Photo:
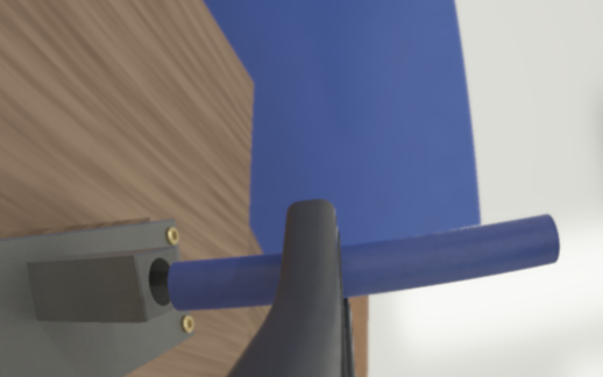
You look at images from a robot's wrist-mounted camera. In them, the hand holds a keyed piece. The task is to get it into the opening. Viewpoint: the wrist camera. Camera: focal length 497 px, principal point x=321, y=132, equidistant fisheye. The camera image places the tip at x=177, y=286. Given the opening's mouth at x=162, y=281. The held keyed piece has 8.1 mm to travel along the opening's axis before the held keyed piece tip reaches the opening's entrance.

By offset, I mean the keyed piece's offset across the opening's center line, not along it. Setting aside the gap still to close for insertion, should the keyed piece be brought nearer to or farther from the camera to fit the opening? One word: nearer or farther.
farther
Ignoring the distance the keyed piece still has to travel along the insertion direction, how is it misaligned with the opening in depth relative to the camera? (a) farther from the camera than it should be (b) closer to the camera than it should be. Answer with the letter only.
b
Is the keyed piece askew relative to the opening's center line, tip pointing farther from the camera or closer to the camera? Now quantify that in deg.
Closer, 9°
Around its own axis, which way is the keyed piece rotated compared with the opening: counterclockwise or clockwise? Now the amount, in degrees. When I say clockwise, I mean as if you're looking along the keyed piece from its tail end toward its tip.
Counterclockwise, 4°
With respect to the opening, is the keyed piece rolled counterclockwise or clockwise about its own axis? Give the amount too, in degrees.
Counterclockwise, 4°
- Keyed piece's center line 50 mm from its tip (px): x=462, y=254
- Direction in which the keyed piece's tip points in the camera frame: [-0.99, 0.13, 0.06]
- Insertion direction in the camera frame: [-0.96, 0.18, 0.20]
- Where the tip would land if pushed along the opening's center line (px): x=140, y=288
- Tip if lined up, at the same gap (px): x=197, y=279
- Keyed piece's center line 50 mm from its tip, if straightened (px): x=467, y=251
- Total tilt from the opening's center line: 9°
